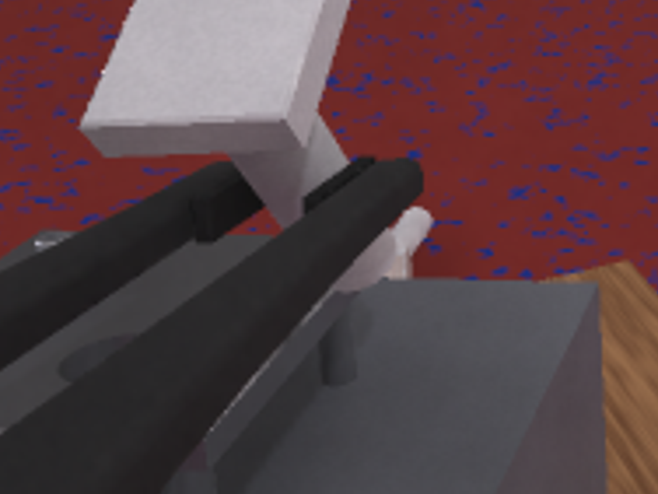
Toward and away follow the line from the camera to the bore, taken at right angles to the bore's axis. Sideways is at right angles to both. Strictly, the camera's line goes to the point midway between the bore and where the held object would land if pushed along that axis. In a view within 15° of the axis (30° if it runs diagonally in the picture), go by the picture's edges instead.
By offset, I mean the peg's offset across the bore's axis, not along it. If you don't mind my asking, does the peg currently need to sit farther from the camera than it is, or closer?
closer
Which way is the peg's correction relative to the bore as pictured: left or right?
Left
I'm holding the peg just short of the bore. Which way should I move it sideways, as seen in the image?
Left.
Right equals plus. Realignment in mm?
-29.9 mm
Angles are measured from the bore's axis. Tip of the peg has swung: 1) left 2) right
2
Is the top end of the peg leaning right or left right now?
Left
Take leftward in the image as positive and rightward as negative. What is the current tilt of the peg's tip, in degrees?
-17°
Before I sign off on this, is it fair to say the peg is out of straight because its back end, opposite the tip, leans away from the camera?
No
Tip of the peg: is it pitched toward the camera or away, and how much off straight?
Away, 30°
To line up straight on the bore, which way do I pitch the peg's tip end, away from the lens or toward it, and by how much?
Toward the lens, 30°
